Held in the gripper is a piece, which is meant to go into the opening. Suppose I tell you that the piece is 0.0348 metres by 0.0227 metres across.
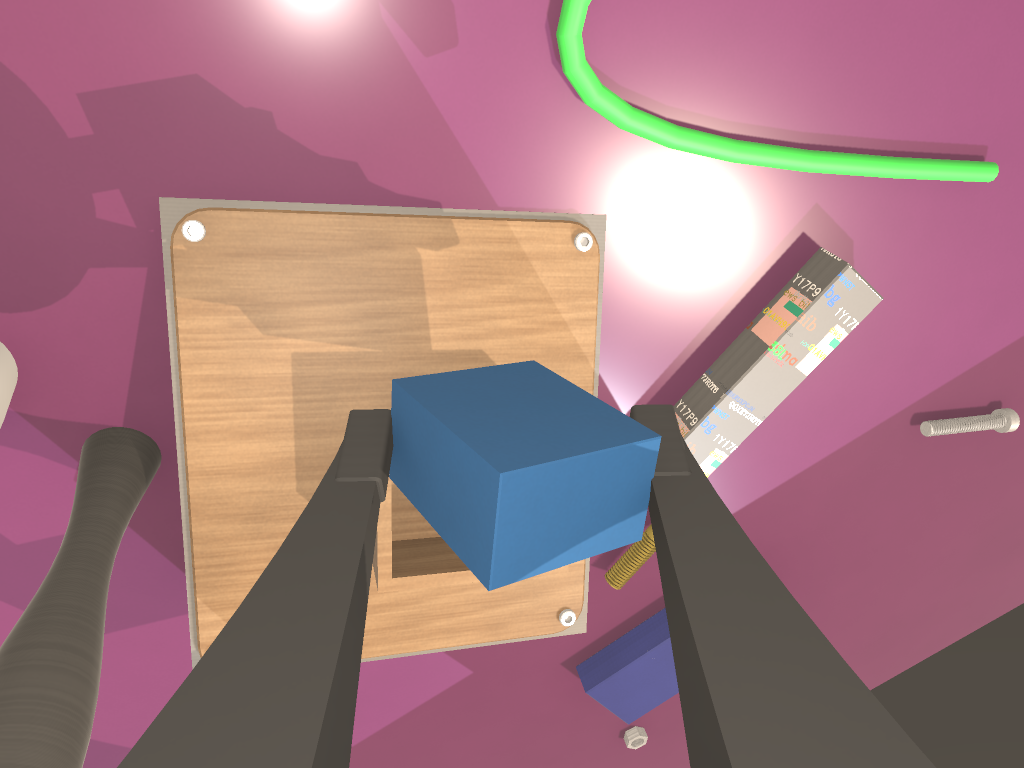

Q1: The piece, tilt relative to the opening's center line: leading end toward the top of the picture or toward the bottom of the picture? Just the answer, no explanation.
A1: Up

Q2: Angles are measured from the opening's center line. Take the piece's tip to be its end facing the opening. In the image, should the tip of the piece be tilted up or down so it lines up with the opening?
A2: down

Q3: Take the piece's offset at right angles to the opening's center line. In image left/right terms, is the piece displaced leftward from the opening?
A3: Yes

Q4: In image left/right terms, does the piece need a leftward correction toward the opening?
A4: No

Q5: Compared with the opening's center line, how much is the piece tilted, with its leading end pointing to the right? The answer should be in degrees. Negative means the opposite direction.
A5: -17.3

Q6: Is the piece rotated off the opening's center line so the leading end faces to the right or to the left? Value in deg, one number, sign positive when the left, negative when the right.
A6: 17.3

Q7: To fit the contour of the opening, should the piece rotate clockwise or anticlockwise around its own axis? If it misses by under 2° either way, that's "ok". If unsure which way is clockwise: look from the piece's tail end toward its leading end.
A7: ok

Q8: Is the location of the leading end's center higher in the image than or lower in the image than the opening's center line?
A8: Higher

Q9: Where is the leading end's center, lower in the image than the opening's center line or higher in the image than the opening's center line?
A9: Higher
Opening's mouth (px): (477, 513)
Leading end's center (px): (463, 416)
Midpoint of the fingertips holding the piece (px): (511, 418)
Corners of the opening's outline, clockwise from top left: (391, 460), (560, 450), (556, 561), (392, 578)
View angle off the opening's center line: 25.0°
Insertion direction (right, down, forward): [-0.27, -0.19, 0.94]
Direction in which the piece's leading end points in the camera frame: [-0.54, -0.36, 0.76]
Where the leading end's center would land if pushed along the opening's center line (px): (456, 408)
